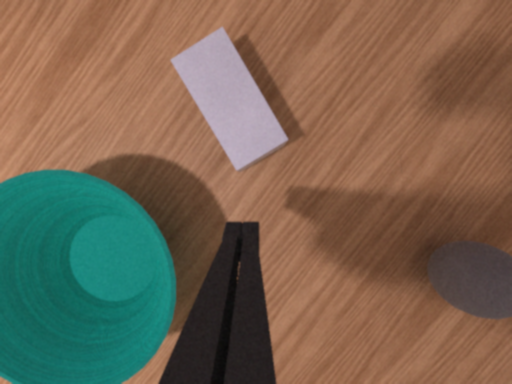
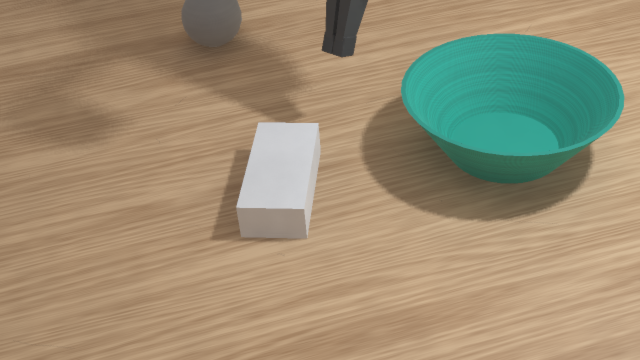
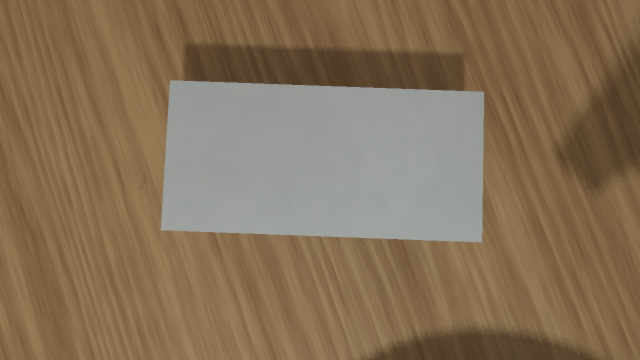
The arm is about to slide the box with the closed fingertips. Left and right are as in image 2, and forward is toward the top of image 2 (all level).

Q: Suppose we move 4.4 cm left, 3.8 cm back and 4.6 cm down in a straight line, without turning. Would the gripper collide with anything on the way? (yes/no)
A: yes
